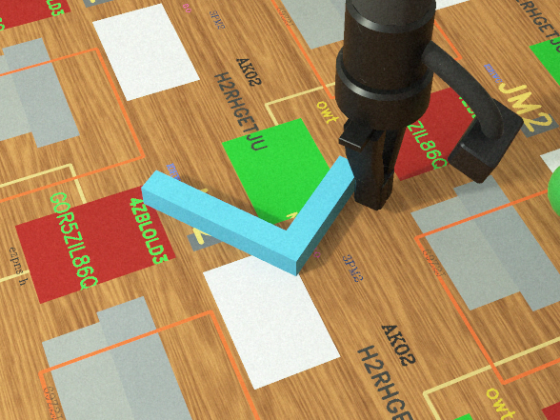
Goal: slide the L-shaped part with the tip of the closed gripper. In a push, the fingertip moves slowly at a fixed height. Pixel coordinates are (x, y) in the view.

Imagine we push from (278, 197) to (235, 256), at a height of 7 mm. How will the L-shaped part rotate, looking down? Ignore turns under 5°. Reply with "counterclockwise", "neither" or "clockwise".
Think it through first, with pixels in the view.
In the view, it goes mostly down.
The center of mass is at (263, 215).
The push's line passes through the center of mass.
Pushing down, through the center of mass, slides it with almost no turn.
Answer: neither
